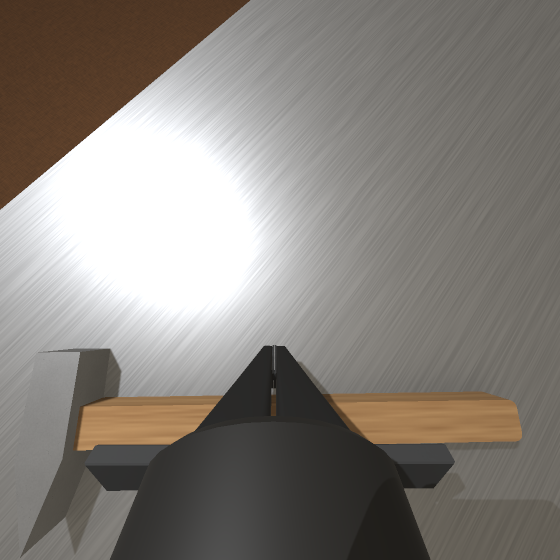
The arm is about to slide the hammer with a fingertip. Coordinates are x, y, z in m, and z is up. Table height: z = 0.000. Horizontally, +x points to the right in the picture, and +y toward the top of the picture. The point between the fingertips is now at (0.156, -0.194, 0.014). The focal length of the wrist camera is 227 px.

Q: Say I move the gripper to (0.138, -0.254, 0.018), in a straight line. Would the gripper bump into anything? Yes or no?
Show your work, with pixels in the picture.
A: Path of the gripper's tip: (274, 352) to (236, 479)
Height above the table: 0.014 m to 0.018 m
After 0.016 m, a finger hits the hammer at (275, 403).
Answer: Yes
